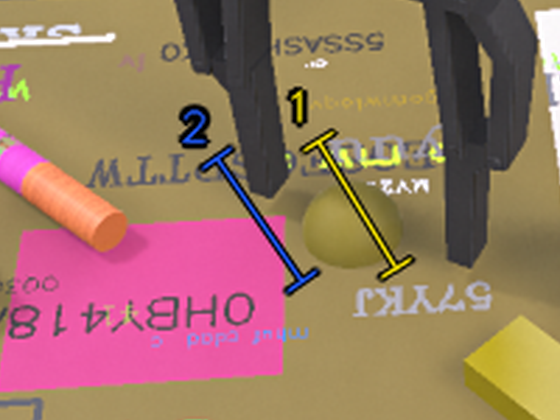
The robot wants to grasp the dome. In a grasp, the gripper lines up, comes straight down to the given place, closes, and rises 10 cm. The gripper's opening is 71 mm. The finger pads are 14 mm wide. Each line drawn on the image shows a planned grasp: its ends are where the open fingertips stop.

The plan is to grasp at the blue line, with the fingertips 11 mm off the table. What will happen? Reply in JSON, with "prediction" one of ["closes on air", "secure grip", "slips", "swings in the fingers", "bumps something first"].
{"prediction": "closes on air"}
